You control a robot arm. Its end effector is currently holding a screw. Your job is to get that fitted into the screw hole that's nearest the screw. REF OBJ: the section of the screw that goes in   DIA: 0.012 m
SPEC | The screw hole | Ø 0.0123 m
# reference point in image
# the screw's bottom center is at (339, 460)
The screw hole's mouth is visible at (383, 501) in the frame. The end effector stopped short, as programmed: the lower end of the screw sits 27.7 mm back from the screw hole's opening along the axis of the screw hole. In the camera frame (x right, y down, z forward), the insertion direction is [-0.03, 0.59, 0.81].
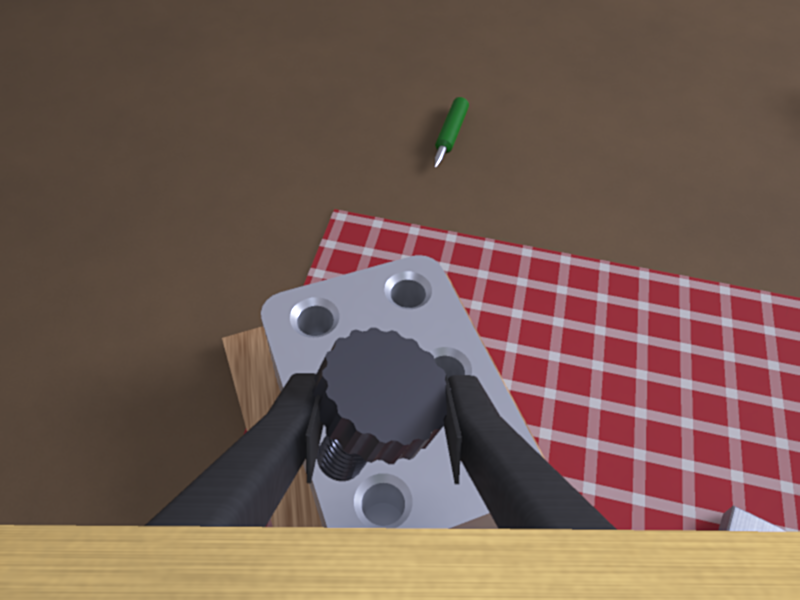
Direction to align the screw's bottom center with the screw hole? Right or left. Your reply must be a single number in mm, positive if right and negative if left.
10.9
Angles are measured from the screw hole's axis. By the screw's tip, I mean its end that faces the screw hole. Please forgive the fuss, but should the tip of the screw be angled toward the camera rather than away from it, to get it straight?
No
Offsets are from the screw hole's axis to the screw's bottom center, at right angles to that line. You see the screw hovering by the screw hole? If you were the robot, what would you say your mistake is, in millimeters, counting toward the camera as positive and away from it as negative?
-1.2 mm
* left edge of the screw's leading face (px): (316, 457)
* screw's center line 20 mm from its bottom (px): (365, 418)
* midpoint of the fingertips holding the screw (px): (384, 394)
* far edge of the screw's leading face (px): (337, 439)
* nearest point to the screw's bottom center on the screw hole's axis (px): (383, 461)
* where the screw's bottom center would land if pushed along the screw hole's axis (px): (343, 500)
